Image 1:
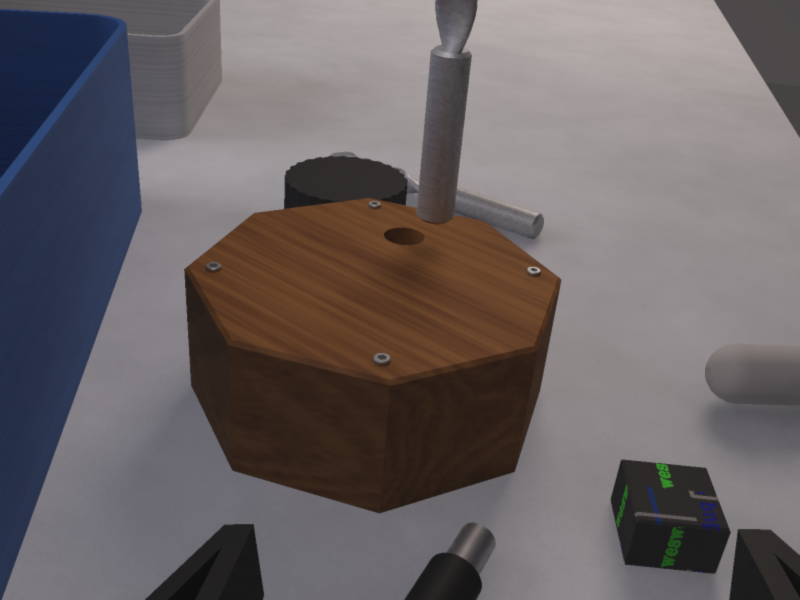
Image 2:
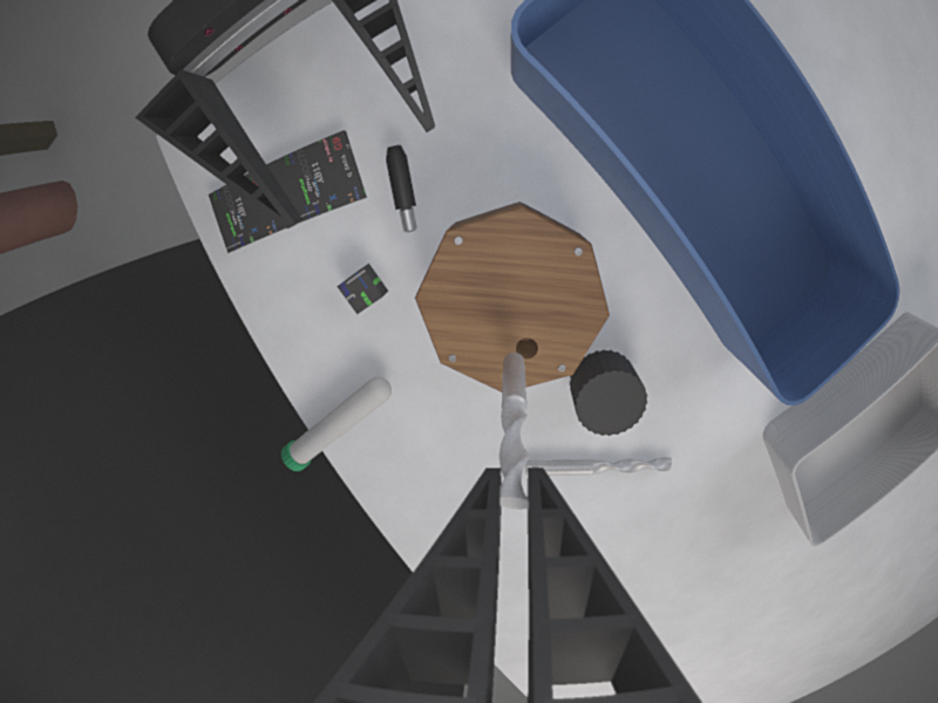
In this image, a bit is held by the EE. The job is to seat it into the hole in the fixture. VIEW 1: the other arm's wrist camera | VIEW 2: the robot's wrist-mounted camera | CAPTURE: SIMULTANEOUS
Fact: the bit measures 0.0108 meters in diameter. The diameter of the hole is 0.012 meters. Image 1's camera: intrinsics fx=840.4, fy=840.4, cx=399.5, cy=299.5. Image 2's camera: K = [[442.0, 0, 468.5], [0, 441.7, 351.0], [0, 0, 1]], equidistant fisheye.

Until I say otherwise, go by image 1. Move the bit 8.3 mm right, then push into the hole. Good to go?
Not yet. That move goes the wrong way. Shift the bit 8.3 mm left. Then slide it straight in.

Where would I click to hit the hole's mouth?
[404, 236]

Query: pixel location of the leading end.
[434, 217]

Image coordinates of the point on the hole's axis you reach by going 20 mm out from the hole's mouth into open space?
[409, 171]

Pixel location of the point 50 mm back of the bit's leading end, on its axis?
[452, 41]

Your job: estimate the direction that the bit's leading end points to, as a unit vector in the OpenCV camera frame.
[-0.07, 0.86, 0.50]

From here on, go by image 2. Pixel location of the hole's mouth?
[526, 348]

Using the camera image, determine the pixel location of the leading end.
[513, 361]

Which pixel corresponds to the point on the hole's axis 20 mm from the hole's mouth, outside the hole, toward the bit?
[528, 364]

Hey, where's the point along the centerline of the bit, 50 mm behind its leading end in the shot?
[514, 410]

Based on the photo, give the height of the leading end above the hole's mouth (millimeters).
6.6 mm

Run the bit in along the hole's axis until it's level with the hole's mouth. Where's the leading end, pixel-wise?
[513, 356]

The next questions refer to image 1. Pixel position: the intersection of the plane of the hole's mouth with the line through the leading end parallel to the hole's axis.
[432, 238]

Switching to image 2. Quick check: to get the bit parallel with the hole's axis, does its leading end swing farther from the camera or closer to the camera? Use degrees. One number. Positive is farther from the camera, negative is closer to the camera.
0
